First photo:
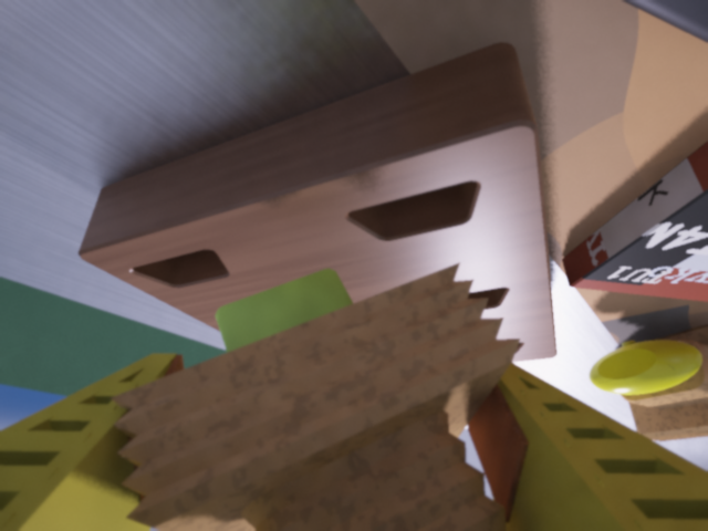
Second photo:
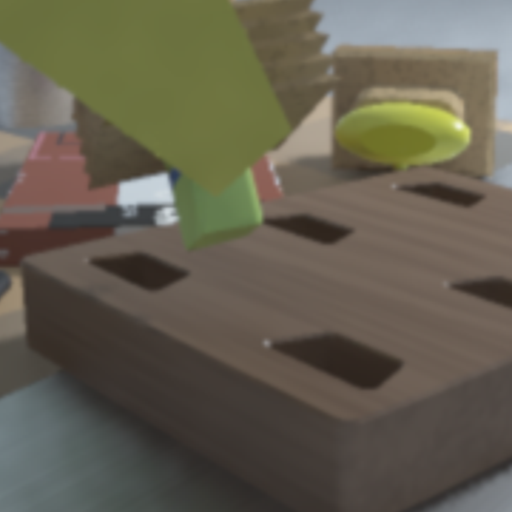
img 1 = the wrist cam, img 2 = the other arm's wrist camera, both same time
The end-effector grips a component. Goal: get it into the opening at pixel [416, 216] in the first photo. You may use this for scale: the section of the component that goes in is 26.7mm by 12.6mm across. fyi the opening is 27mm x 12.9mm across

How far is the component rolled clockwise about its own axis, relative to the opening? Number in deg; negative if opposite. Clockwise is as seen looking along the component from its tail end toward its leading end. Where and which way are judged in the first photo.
+26
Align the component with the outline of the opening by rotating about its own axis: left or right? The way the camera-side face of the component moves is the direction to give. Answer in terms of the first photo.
Left
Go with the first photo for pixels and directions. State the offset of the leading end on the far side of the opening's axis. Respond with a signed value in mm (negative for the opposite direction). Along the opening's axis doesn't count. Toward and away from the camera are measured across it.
+12.0
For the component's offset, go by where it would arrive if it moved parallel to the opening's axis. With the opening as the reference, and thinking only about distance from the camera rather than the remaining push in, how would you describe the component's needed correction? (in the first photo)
Closer to the camera
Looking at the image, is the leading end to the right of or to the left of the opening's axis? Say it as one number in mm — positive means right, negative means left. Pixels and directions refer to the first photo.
-29.2
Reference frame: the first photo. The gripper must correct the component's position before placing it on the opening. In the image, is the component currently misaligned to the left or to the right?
To the left
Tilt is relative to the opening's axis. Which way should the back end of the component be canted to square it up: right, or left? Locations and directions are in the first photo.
It should be canted left.
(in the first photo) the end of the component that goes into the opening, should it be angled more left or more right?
right
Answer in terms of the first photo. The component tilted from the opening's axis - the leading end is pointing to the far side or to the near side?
Far side
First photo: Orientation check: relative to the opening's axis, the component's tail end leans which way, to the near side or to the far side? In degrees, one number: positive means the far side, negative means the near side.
-8
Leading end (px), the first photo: (279, 302)
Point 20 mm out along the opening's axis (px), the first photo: (423, 302)
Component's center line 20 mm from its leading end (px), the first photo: (313, 381)
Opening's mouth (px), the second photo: (141, 268)
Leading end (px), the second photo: (224, 236)
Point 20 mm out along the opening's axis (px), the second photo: (137, 178)
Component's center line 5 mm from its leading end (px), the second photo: (218, 211)
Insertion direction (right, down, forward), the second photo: [0.02, 0.95, 0.30]
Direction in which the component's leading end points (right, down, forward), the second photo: [0.24, 0.97, -0.10]
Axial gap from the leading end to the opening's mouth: 14.9 mm
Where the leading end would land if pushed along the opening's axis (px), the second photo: (226, 309)
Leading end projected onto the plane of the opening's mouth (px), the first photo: (284, 244)
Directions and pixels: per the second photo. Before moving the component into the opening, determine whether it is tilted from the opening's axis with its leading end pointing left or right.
Right
